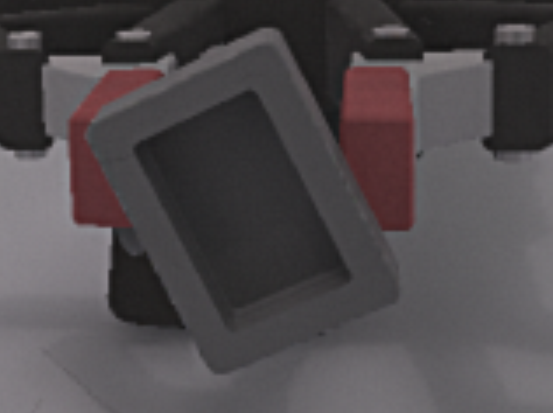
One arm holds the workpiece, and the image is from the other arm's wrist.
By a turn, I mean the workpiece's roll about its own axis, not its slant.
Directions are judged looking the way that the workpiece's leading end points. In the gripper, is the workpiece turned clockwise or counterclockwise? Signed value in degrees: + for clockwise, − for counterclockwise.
26
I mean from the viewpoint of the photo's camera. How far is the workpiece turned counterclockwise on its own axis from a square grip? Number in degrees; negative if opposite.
26
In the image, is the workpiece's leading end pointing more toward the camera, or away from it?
toward
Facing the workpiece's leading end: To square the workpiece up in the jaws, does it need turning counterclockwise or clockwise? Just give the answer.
clockwise
